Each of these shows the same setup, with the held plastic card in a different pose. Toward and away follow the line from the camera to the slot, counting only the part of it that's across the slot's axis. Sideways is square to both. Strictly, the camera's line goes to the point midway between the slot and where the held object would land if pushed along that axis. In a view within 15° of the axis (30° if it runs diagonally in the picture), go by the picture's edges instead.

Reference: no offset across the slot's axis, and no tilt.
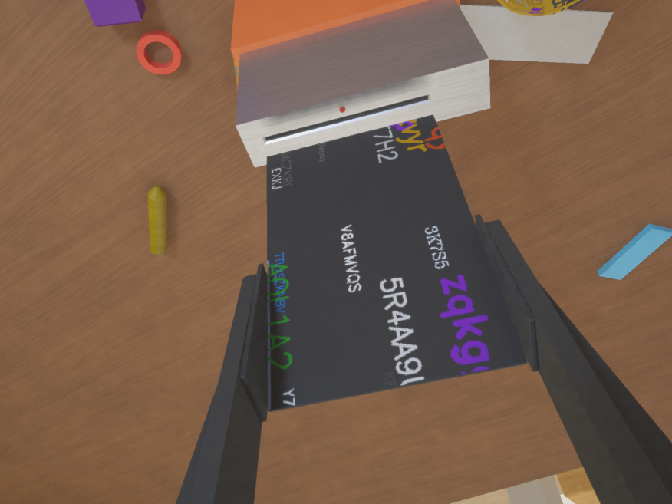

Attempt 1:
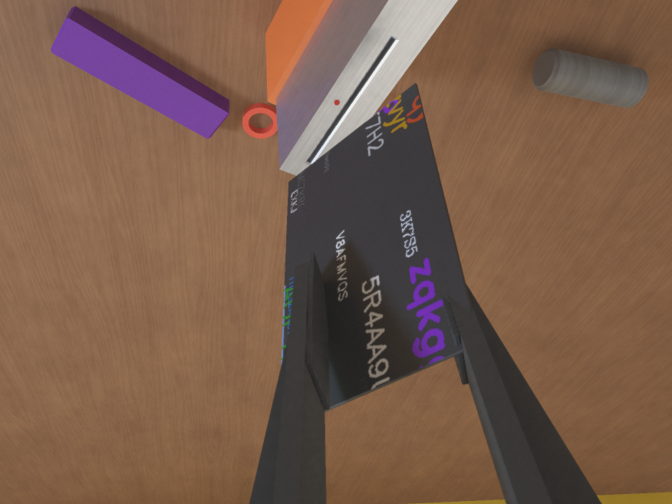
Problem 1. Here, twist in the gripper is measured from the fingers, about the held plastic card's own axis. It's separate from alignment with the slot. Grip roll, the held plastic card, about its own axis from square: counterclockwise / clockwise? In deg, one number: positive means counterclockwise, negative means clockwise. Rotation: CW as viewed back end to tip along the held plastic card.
+30
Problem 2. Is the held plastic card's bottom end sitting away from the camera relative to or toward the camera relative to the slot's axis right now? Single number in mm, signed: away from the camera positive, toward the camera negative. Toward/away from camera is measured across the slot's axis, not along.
-1.9

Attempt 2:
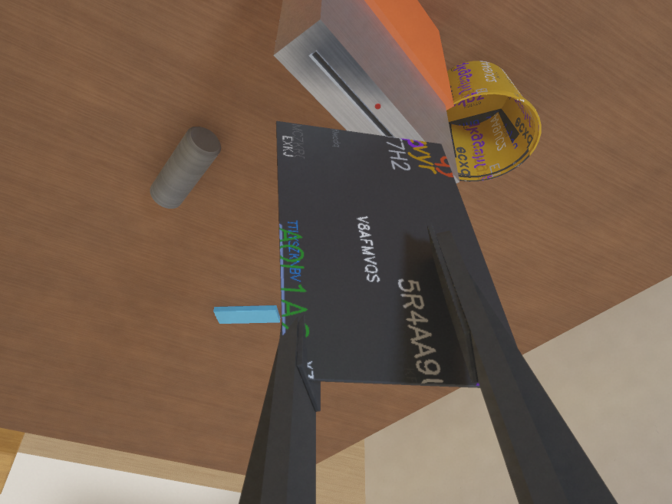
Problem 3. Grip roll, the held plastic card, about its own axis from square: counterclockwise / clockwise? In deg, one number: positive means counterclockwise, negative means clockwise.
-27
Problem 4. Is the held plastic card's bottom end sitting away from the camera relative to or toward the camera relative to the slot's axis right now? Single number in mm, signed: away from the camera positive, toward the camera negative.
-1.5

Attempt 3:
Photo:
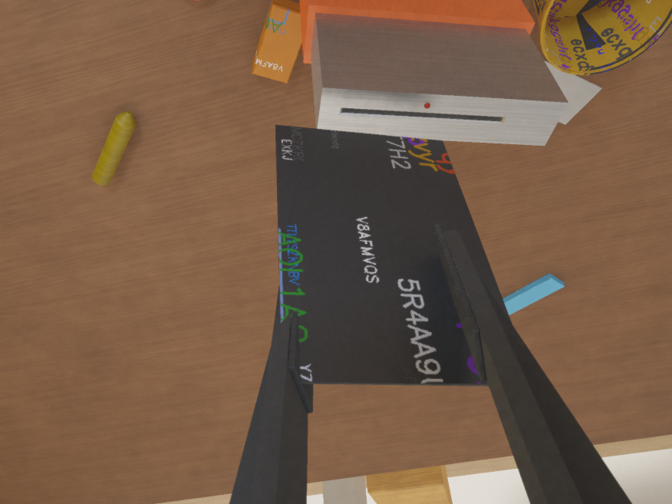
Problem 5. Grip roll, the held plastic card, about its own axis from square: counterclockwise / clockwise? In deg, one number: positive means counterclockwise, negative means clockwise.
-24
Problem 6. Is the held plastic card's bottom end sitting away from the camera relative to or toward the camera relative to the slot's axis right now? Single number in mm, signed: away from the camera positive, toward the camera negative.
-7.9

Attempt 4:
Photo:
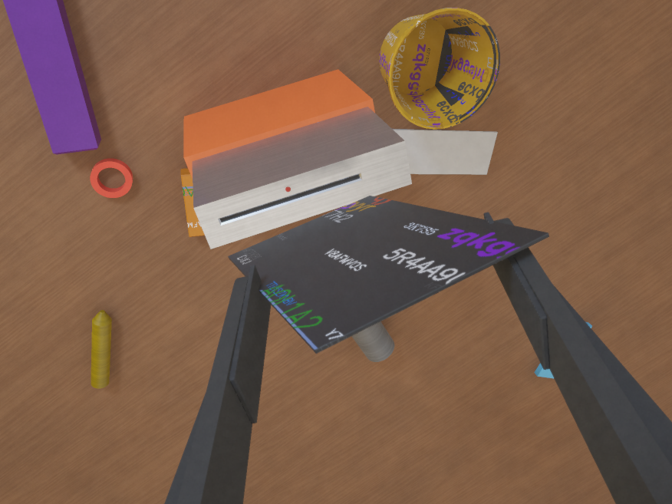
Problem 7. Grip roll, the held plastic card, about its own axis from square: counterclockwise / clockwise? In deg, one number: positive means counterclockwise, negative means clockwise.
+4
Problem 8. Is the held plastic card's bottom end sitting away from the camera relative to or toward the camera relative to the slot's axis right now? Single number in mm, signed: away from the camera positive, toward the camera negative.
+0.1

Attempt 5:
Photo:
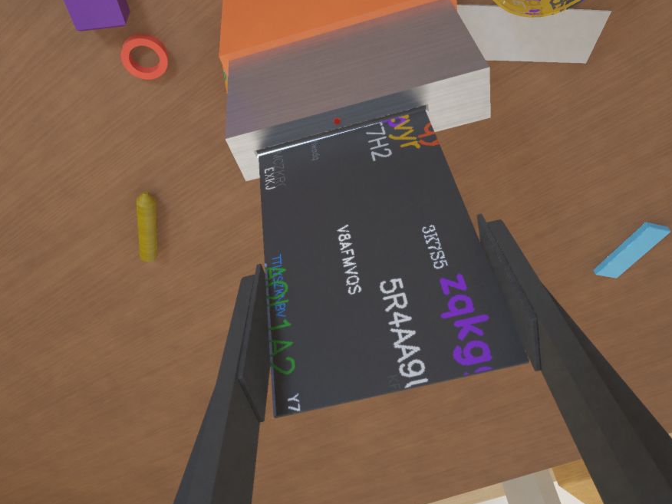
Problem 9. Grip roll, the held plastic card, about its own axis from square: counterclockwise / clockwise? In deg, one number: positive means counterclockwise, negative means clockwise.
0
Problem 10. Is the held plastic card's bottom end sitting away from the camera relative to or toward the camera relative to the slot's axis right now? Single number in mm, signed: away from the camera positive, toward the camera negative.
+0.4

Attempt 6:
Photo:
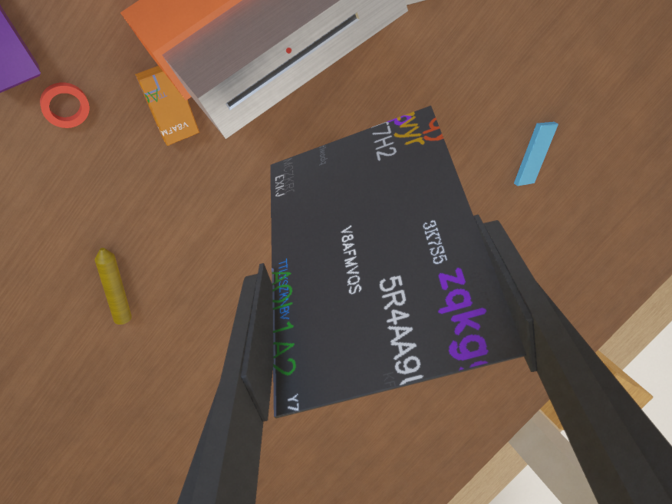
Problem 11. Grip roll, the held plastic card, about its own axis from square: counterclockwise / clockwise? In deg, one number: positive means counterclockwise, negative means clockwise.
+7
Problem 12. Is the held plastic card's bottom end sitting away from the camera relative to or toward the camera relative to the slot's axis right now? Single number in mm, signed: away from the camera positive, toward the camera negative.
+10.1
